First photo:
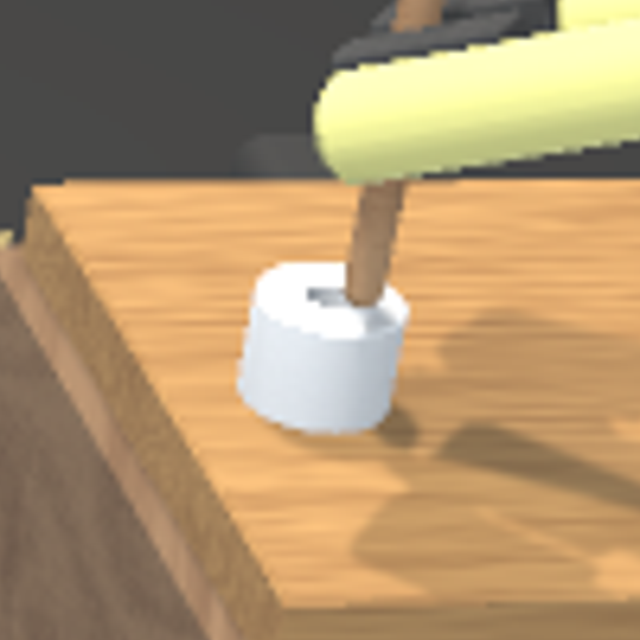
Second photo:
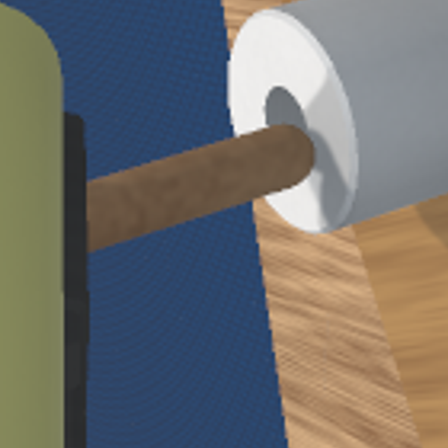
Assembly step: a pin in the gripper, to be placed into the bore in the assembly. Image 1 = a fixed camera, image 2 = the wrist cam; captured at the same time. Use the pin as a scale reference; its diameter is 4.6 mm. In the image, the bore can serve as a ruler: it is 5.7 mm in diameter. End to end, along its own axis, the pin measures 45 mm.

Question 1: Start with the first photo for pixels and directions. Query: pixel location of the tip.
(360, 305)
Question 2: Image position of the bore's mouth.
(332, 297)
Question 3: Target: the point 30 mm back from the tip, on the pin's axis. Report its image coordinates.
(410, 58)
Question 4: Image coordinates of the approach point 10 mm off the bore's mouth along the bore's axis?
(348, 216)
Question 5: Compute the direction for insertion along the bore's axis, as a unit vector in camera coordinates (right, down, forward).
[-0.07, 0.86, 0.50]
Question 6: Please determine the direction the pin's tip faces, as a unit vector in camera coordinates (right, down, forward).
[-0.07, 0.86, 0.50]
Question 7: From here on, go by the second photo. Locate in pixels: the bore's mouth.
(286, 124)
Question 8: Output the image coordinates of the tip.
(309, 148)
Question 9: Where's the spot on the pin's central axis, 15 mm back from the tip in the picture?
(125, 205)
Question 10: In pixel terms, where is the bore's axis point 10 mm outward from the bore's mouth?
(166, 161)
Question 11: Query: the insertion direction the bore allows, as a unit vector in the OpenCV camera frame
[0.89, -0.29, 0.36]
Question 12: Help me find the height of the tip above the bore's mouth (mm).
0.1 mm
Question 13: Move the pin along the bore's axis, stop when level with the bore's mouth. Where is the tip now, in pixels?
(311, 147)
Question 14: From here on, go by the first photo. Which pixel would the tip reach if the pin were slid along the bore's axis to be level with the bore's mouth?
(359, 306)
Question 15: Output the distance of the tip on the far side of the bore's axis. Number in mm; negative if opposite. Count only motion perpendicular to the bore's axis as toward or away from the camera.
-1.0
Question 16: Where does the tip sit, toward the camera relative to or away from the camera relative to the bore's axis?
Toward
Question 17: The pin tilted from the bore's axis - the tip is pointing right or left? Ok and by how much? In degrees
0°
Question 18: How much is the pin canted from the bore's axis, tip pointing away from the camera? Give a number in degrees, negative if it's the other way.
0
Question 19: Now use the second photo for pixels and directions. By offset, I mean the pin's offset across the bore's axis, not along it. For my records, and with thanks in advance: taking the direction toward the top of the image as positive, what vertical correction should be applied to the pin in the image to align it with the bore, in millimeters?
+2.1 mm
